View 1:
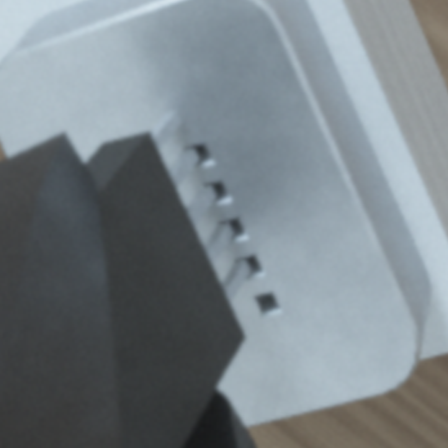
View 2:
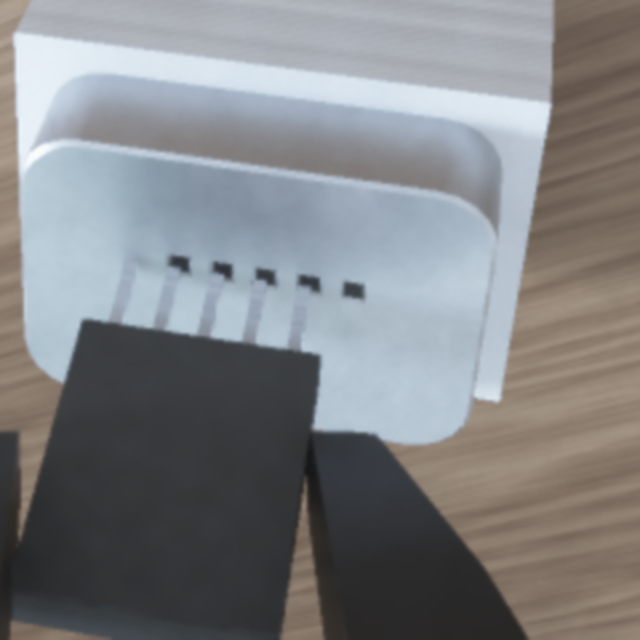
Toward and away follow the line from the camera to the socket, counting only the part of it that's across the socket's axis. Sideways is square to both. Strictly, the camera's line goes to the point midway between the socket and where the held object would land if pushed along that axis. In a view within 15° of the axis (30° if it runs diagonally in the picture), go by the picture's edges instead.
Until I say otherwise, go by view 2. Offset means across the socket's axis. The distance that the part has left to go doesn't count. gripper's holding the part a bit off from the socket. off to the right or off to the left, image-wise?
to the left
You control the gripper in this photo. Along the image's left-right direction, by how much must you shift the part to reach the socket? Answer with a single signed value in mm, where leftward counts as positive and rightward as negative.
-4 mm
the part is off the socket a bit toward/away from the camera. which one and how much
away, 1 mm
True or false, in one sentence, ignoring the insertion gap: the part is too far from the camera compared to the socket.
True, it is too far from the camera.
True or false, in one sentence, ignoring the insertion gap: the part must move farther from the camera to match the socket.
False, it must not move farther from the camera.
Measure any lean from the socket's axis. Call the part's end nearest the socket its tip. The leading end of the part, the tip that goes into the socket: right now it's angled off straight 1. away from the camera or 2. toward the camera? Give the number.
2
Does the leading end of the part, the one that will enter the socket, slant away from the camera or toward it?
toward
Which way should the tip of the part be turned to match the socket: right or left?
Right
